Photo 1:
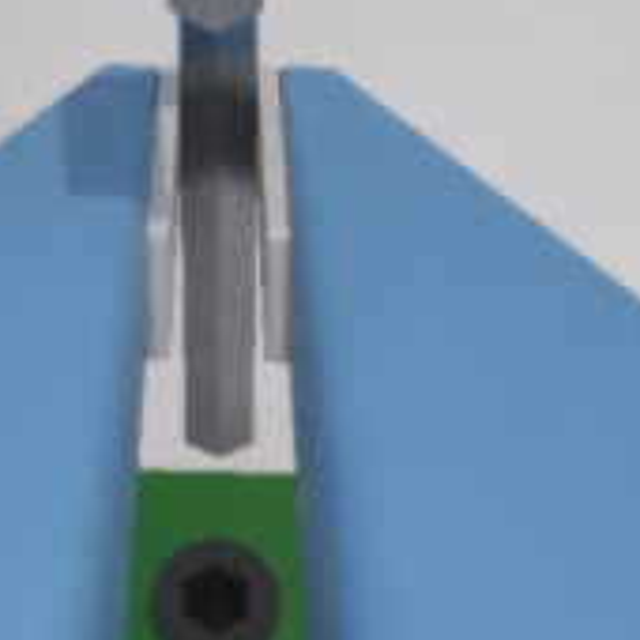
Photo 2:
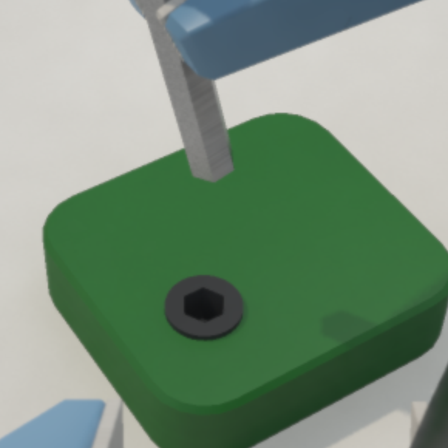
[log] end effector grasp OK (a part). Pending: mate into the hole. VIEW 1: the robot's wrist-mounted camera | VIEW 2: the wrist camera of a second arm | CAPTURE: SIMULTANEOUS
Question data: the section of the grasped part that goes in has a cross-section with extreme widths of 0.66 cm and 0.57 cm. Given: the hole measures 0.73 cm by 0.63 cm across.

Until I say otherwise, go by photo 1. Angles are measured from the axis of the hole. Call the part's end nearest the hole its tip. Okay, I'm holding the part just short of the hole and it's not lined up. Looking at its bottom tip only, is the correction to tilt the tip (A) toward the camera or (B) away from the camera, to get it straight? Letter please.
B
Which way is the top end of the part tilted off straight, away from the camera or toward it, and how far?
Away from the camera, 13.3 degrees
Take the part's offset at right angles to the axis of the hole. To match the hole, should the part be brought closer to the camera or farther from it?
Farther
